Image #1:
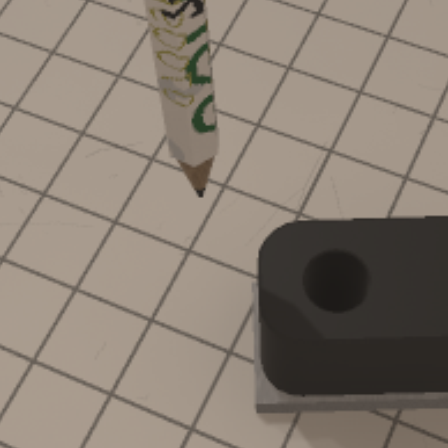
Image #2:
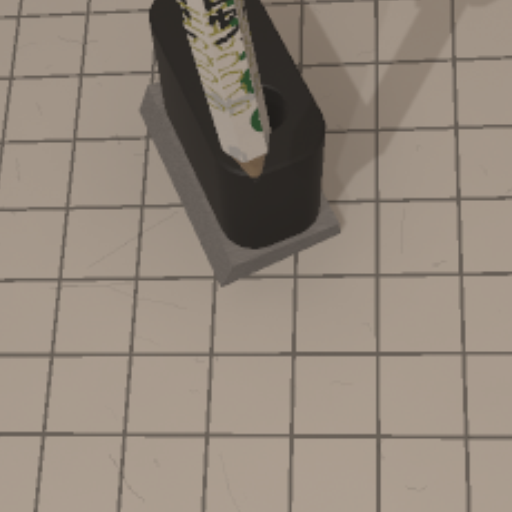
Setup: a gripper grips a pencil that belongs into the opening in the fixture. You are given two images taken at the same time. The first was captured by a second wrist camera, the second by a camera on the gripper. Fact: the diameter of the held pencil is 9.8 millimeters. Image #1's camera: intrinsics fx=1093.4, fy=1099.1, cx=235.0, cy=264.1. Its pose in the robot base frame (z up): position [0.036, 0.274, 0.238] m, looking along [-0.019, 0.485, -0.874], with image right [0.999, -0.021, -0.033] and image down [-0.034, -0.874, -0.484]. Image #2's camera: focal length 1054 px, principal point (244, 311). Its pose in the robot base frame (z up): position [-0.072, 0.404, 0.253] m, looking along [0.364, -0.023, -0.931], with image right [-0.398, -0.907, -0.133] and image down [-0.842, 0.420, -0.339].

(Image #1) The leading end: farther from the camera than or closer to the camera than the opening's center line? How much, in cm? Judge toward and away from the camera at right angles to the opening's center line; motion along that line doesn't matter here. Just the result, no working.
farther, 1.04 cm
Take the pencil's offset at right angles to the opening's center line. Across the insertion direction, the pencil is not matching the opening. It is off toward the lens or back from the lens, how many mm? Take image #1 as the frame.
Back from the lens, 10.4 mm.
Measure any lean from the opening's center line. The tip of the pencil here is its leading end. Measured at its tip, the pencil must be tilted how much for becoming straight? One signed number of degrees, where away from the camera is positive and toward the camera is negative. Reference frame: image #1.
+6°
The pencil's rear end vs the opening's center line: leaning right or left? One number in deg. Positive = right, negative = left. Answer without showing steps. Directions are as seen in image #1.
-1
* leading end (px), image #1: (200, 195)
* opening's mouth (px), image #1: (337, 280)
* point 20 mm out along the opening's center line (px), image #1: (343, 240)
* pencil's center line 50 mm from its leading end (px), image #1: (177, 14)
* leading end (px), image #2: (257, 180)
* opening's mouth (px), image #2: (258, 109)
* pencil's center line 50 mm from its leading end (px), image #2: (220, 37)
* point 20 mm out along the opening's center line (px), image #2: (256, 55)
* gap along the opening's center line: 1.75 cm
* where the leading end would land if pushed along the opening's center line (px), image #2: (258, 220)
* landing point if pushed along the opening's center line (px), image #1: (205, 233)
